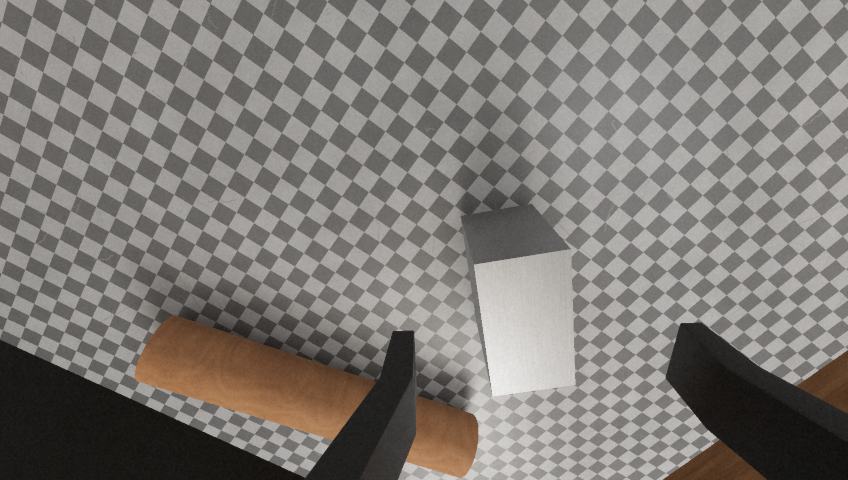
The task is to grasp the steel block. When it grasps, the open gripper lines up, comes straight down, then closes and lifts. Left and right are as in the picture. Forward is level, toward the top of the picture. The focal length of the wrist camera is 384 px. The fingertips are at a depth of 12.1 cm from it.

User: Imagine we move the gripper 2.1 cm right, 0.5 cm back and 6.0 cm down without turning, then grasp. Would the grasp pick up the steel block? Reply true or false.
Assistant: true

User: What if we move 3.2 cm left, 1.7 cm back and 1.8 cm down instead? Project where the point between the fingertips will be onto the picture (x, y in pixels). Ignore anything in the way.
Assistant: [440, 359]

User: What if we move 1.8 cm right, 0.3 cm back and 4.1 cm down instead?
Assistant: [557, 294]

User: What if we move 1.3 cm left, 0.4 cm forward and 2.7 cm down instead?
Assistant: [490, 298]

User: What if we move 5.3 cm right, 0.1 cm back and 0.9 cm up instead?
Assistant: [730, 378]

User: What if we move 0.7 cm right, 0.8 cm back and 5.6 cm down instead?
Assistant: [521, 287]

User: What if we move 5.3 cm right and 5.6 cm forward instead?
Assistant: [771, 183]

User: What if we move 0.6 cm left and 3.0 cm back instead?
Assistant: [516, 425]

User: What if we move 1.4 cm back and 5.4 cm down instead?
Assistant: [505, 301]
